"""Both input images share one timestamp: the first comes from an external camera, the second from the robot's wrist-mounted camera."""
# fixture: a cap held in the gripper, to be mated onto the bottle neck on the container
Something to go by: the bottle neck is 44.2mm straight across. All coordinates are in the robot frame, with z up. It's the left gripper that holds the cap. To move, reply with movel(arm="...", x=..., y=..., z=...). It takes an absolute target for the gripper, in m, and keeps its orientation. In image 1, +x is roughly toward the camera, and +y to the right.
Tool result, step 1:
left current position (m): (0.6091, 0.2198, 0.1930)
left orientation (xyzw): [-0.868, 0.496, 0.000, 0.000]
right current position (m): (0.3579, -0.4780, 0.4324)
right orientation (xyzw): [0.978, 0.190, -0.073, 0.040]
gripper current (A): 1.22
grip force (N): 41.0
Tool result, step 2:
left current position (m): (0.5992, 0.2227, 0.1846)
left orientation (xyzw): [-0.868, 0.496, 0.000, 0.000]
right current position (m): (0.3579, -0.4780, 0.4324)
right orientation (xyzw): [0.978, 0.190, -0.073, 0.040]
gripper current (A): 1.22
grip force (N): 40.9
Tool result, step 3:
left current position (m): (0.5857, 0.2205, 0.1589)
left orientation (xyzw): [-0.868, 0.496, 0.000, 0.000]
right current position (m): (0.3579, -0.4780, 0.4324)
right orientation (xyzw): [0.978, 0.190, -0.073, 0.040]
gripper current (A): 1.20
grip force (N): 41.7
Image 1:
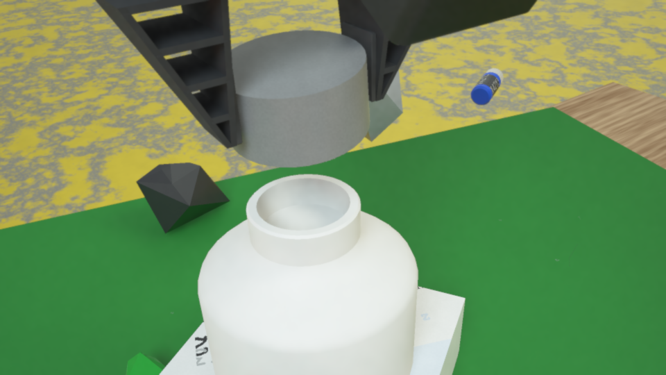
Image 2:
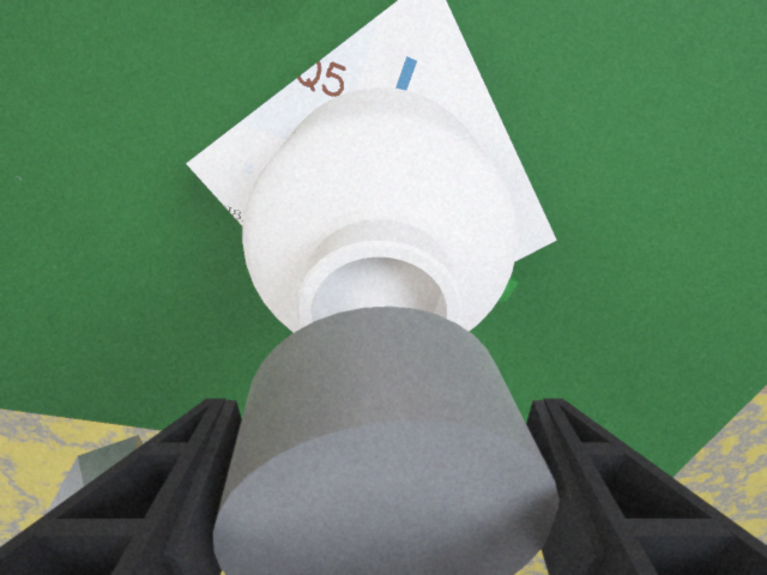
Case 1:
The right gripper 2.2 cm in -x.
movel(arm="right", x=0.3359, y=-0.4780, z=0.4324)

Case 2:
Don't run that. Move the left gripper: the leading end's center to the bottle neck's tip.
movel(arm="left", x=0.5846, y=0.2198, z=0.1260)
